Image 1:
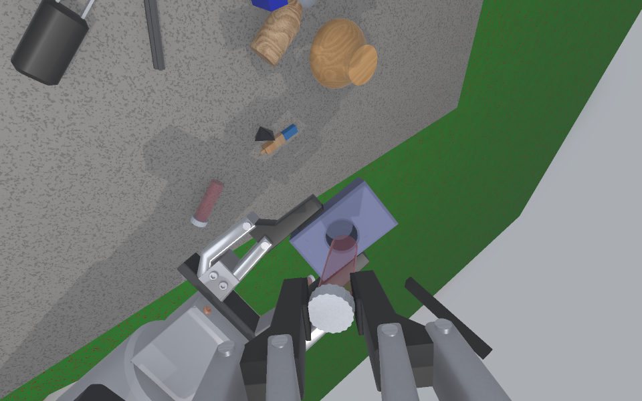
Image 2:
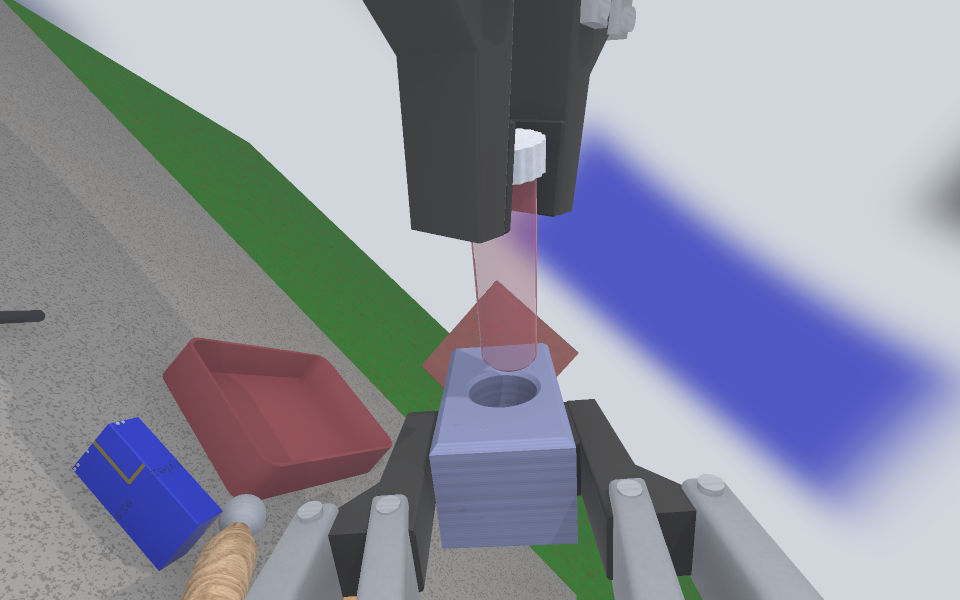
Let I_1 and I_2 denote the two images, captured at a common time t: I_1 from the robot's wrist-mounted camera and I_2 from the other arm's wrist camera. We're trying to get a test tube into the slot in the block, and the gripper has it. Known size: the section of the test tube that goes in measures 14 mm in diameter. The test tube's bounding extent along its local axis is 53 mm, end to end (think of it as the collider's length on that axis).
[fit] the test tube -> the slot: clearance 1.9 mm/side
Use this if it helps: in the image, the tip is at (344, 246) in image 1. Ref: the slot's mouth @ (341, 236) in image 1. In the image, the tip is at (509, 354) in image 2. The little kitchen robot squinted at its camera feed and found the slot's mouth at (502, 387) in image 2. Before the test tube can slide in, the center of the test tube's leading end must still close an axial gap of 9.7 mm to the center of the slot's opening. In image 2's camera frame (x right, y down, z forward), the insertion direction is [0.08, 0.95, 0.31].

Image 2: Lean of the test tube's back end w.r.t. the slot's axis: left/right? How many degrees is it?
right, 1°
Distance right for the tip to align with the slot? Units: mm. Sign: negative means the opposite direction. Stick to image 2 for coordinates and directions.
-2.4
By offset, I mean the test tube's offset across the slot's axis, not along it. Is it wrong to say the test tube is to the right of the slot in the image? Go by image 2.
No
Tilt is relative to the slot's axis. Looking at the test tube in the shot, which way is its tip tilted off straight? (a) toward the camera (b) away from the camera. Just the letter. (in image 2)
b
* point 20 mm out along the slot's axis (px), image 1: (345, 247)
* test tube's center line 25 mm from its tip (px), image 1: (338, 272)
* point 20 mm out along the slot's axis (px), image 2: (496, 315)
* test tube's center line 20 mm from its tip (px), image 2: (506, 287)
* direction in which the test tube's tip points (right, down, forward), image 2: [0.07, 0.83, 0.55]
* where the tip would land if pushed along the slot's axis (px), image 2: (511, 388)
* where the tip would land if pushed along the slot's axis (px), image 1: (342, 240)
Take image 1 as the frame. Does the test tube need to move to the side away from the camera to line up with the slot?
No
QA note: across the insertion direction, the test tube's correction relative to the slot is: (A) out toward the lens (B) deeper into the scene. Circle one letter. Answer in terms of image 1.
A
